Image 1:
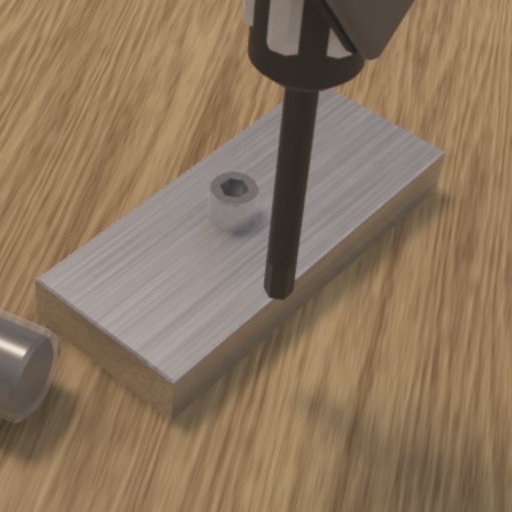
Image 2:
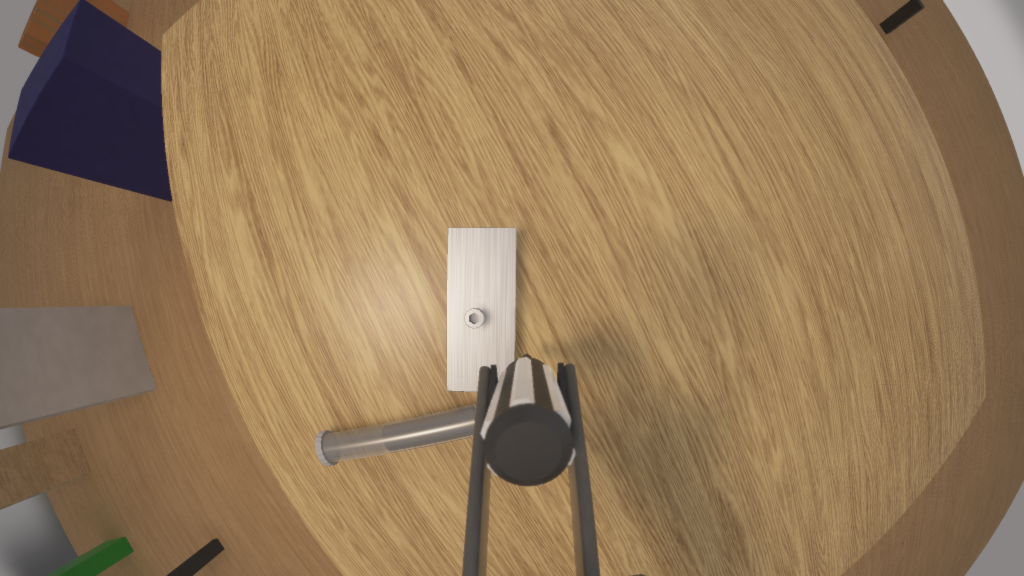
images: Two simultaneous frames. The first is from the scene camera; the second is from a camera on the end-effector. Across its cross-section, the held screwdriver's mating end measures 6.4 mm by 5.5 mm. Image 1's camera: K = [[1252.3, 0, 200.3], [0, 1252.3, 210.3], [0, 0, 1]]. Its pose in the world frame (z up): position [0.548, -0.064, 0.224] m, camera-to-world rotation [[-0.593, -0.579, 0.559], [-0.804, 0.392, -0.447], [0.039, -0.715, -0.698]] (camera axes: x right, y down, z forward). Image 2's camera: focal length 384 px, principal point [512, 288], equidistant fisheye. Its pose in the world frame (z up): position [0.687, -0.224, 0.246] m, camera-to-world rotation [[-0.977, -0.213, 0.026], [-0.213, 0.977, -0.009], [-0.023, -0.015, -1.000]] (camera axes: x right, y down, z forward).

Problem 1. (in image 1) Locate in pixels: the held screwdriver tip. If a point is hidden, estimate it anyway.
[278, 290]

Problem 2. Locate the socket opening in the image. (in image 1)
[234, 187]

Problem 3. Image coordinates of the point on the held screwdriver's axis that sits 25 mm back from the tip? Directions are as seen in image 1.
[288, 204]

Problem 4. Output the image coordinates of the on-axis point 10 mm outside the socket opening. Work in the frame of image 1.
[236, 156]

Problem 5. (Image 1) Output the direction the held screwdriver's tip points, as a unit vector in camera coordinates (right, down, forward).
[-0.04, 0.73, 0.69]

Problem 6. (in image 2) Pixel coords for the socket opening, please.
[474, 318]

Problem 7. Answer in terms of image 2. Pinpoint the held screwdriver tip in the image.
[526, 358]

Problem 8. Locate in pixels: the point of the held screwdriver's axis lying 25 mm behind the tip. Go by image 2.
[526, 366]

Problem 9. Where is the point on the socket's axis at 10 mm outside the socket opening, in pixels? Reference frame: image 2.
[472, 319]

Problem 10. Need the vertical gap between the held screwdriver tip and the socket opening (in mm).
5.8

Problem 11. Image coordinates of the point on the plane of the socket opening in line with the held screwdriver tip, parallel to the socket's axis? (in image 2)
[526, 357]

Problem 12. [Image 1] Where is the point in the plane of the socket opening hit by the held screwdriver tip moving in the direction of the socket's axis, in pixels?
[275, 308]

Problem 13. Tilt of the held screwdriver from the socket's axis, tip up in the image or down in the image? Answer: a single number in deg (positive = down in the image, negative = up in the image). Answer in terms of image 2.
1

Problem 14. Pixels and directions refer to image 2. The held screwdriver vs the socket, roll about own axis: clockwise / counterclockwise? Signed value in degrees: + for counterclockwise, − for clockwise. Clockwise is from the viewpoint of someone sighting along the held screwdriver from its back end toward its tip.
2

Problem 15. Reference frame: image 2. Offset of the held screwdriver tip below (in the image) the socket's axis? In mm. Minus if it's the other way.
22.7

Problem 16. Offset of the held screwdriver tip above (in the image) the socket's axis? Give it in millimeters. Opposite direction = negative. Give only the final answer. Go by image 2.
-22.7

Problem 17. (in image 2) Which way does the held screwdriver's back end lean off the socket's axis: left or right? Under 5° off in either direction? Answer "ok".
ok

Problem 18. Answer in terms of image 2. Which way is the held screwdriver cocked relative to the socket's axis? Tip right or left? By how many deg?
1° right

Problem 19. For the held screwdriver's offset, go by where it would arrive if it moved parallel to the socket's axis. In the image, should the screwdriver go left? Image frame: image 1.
Yes

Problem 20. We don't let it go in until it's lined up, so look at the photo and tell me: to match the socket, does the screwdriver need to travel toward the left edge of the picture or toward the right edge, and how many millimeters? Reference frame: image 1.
Toward the left edge, 11.9 mm
